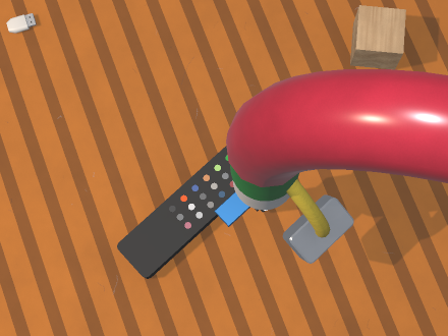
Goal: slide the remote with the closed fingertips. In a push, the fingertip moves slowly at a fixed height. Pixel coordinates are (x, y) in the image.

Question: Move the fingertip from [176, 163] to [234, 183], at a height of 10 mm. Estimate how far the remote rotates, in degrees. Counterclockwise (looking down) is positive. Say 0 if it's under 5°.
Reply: -25

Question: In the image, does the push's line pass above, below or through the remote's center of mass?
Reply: Above it

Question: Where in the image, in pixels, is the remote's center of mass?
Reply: [195, 205]

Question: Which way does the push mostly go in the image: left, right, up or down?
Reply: right
